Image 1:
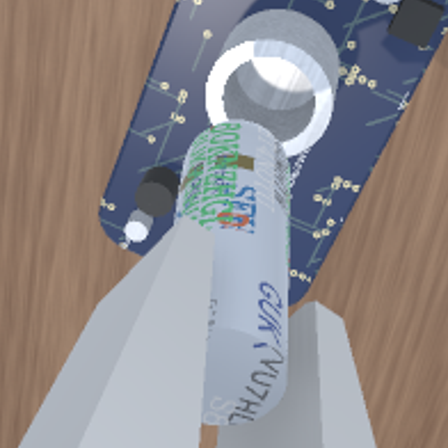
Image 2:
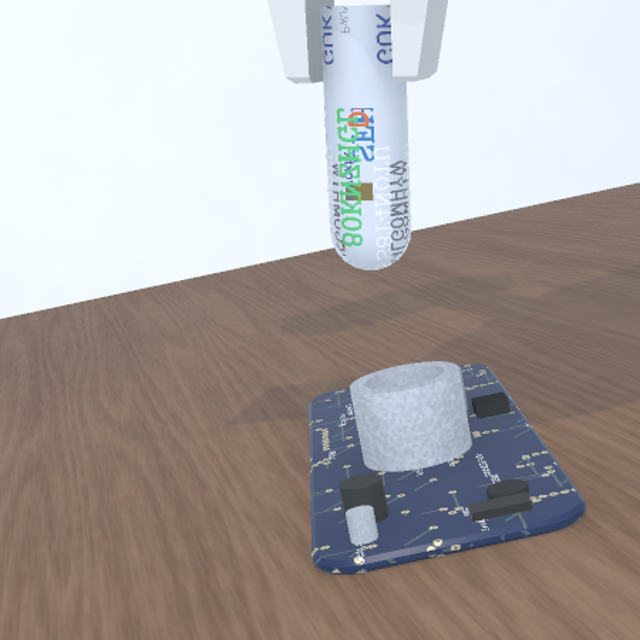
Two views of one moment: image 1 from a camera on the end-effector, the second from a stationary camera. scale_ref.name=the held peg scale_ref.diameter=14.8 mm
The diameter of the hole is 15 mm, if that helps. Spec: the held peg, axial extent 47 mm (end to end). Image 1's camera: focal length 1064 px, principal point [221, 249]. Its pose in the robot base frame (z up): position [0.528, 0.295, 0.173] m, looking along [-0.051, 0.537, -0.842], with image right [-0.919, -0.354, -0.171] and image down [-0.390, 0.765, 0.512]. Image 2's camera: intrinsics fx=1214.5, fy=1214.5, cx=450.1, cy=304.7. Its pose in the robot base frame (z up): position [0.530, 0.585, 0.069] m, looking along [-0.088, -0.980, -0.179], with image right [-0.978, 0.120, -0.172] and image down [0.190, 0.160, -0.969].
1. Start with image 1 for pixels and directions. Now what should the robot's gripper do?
Tilt the held peg's rear end 8 deg left and 4 deg to the near side, pivoting on its tip. Shift the held peg 0.20 cm right and 0.14 cm to the far side. Then slide it straight in.
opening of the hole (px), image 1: [268, 101]
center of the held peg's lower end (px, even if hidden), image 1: [238, 145]
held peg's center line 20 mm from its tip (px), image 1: [231, 229]
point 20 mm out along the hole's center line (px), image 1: [249, 156]
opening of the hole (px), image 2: [404, 377]
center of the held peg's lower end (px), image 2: [372, 268]
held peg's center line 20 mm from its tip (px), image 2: [368, 159]
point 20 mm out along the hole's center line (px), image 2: [384, 272]
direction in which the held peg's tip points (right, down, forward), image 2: [0.02, 0.97, 0.23]
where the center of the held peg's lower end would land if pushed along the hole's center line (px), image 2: [392, 377]
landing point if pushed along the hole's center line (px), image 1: [259, 89]
